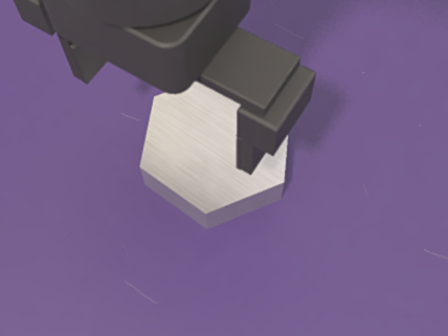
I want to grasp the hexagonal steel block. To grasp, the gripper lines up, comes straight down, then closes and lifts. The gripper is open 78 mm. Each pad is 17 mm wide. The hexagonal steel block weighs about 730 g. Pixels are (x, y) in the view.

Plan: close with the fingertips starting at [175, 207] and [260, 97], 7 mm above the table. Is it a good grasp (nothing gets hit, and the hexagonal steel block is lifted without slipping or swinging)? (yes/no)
yes
